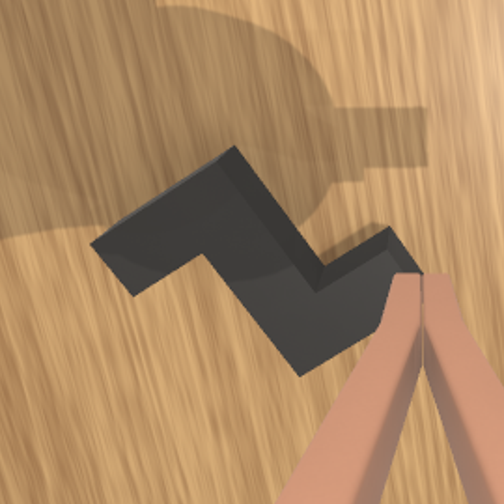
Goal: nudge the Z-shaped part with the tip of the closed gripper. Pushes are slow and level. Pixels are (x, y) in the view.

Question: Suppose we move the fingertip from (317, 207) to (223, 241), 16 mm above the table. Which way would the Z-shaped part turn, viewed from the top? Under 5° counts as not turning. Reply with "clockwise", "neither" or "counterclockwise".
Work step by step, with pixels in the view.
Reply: In the view, it goes mostly left.
The center of mass is at (266, 260). Projected to the push's height, it's at (263, 267).
The push's line passes above the center of mass.
Pushing left, above the center of mass, turns it counterclockwise.
Answer: counterclockwise
